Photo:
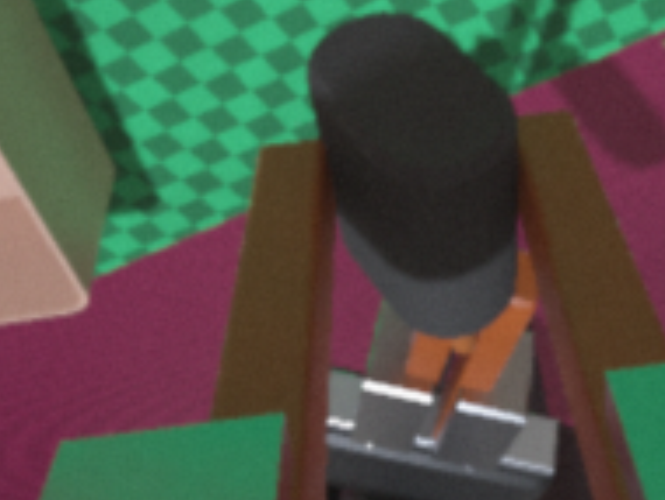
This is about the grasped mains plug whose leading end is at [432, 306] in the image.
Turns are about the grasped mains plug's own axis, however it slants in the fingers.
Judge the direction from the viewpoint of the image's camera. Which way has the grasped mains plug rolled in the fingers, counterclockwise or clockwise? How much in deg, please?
Counterclockwise, 30°
